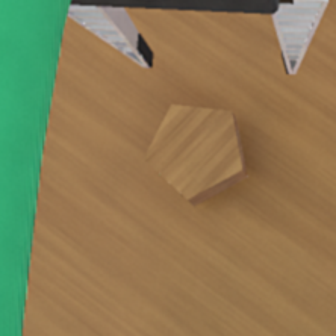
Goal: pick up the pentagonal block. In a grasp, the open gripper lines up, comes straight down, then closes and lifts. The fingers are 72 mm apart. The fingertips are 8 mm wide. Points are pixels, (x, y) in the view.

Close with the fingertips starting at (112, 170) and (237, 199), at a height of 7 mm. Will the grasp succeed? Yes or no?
No
